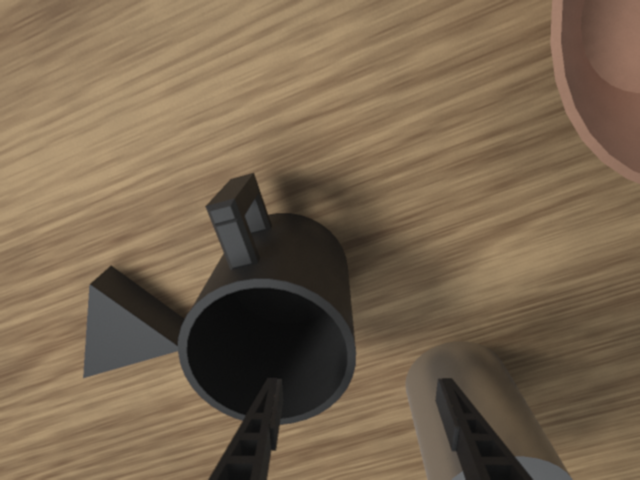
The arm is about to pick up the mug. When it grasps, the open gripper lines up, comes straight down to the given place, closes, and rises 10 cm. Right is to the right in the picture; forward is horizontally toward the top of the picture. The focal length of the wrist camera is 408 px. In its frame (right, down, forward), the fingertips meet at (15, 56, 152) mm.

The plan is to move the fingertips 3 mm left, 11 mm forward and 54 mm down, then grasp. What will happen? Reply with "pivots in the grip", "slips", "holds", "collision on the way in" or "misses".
holds

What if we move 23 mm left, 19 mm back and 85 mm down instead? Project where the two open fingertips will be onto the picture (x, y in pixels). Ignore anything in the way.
(259, 310) and (356, 309)

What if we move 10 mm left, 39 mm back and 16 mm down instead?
(267, 431) and (395, 432)

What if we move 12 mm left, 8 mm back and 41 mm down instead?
(267, 340) and (387, 340)

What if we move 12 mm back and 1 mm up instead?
(283, 415) and (433, 415)
